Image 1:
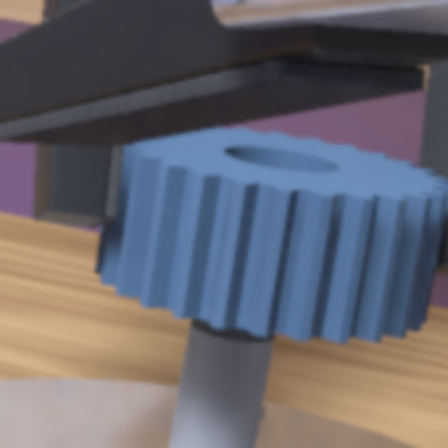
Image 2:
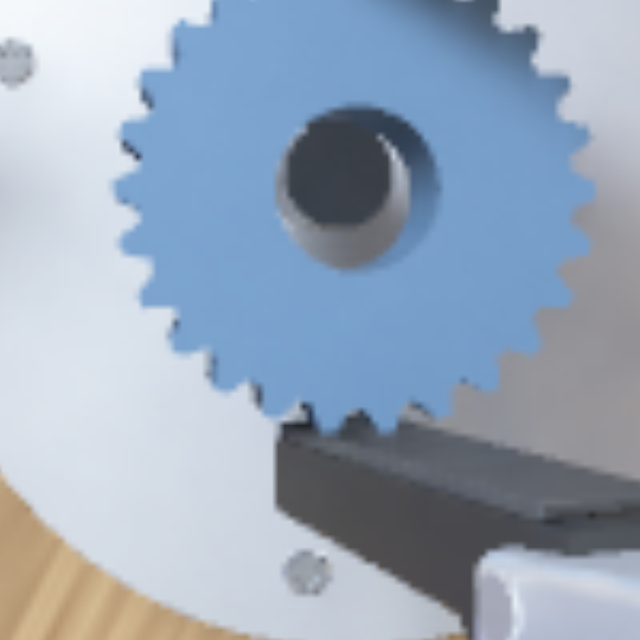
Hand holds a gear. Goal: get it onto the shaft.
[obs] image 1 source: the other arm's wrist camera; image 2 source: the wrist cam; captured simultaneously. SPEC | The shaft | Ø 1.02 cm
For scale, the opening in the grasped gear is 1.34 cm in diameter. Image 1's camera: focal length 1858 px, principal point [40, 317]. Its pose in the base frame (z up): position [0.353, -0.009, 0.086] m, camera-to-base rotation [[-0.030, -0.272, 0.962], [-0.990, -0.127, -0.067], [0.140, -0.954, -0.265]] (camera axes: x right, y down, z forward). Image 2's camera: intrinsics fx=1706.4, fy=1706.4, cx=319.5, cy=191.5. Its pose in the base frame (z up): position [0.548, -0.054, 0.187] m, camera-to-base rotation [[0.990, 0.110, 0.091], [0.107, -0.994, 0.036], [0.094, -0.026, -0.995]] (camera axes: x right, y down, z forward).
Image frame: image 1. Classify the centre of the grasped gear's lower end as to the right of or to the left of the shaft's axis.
right
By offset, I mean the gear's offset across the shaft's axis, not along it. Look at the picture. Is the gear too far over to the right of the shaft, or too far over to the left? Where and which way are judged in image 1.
right
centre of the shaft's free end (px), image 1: [232, 329]
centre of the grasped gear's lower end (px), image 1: [259, 292]
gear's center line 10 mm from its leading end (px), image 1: [272, 210]
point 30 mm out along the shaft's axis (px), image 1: [276, 79]
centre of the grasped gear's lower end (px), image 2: [336, 196]
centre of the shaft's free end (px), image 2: [339, 173]
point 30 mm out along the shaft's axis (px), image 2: [381, 158]
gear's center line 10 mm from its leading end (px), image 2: [349, 191]
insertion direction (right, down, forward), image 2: [-0.09, 0.03, 1.00]
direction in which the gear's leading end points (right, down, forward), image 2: [-0.10, 0.04, 0.99]
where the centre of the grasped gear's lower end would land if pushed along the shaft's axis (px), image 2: [331, 197]
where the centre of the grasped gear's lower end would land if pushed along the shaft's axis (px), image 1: [251, 332]
